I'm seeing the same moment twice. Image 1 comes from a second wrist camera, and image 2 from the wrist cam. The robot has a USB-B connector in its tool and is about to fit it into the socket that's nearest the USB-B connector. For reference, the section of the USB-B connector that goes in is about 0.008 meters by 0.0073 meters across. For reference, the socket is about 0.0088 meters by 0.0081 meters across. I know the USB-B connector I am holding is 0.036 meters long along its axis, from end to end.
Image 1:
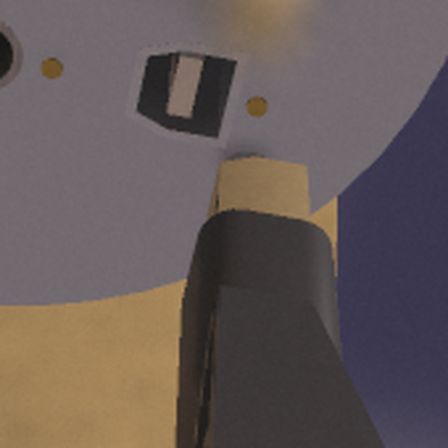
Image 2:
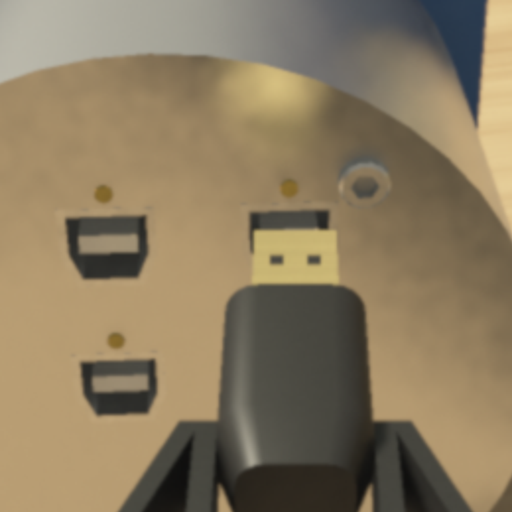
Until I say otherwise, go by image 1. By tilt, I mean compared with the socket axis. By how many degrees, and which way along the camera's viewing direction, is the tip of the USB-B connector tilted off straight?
3° away from the camera
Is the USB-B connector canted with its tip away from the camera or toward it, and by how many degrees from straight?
Tip away from the camera, 3°
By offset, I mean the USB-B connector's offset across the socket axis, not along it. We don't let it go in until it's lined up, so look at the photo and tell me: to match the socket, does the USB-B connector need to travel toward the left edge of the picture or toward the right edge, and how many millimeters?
Toward the left edge, 7 mm
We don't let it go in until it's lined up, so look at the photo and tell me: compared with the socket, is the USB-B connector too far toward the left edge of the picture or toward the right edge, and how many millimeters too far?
Toward the right edge, 7 mm
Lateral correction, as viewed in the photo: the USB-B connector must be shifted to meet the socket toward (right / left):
Left
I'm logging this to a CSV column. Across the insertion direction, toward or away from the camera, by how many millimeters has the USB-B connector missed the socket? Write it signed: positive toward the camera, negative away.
-1
